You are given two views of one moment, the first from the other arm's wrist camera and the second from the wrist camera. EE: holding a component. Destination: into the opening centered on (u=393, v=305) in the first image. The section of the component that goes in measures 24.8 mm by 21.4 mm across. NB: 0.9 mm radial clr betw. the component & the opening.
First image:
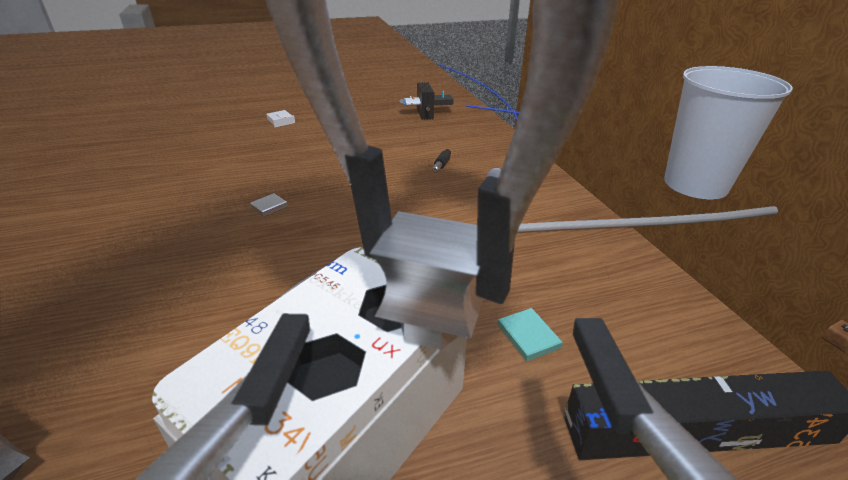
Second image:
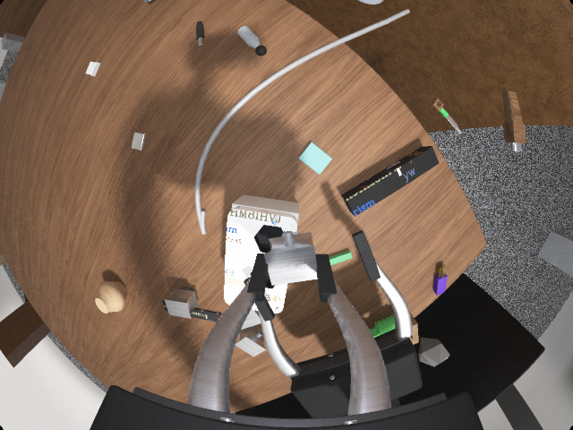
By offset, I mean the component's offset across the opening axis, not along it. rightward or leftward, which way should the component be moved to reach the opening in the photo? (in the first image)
leftward
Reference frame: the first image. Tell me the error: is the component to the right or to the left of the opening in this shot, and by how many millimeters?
To the right, 13.4 millimeters
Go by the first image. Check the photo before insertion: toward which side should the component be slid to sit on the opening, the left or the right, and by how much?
The left, 13.4 mm
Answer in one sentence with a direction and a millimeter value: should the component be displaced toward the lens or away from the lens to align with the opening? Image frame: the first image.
It should be displaced 11.3 mm away from the lens.
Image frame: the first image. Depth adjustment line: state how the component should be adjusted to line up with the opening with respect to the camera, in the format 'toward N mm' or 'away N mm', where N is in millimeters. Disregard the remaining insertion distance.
away 11.3 mm
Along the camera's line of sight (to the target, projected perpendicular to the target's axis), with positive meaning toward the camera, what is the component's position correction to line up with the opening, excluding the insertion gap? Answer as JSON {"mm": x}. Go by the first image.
{"mm": -11.3}
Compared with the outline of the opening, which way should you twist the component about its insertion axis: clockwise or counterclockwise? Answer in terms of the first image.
Twist it clockwise.
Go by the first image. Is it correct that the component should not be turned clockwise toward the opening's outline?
No
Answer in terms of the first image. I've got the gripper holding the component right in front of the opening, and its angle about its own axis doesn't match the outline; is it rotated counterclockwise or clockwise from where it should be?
It's rotated 19° counterclockwise from where it should be.
